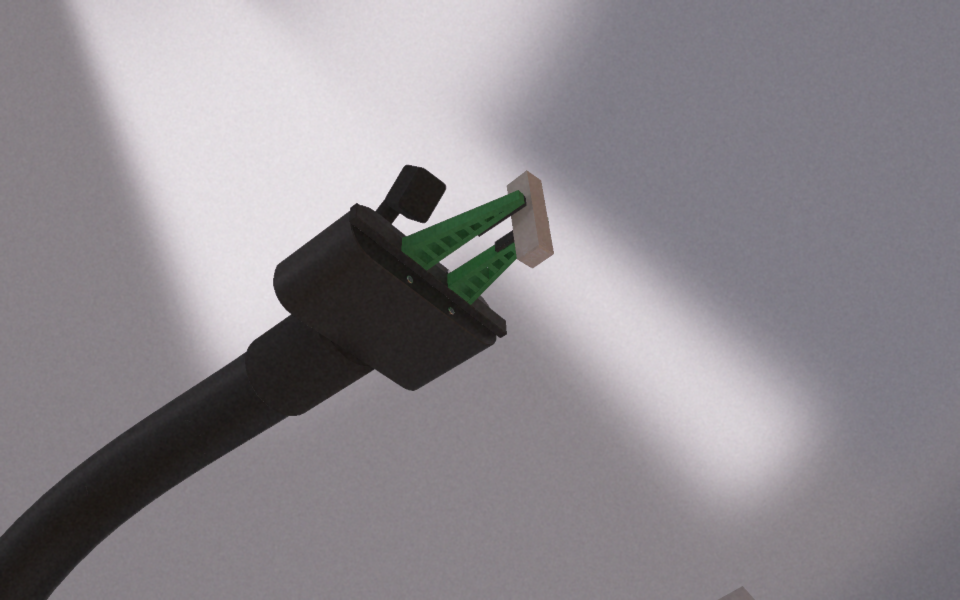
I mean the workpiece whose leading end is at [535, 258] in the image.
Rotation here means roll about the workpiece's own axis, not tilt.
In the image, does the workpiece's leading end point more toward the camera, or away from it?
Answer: toward
